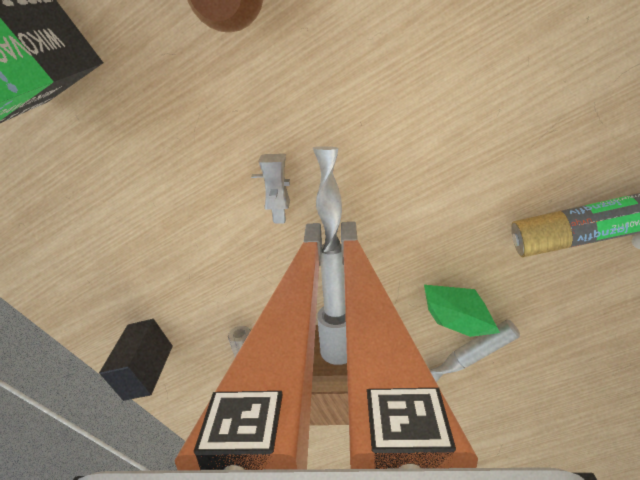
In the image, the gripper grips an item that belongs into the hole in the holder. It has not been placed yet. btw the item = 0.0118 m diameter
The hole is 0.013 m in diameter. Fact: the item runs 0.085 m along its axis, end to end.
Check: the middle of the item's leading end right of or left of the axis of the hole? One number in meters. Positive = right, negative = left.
-0.0001

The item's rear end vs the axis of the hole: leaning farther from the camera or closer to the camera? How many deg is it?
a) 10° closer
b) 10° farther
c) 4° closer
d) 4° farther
d

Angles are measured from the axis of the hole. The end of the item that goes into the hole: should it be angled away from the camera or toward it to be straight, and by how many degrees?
Away from the camera, 4°
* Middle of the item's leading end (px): (335, 311)
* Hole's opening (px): (336, 314)
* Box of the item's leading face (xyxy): [326, 306, 344, 317]
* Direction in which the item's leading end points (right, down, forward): [0.07, 0.88, 0.47]
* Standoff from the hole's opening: 0.0021 m
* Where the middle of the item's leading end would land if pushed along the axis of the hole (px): (336, 314)
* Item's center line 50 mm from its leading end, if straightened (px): (330, 227)
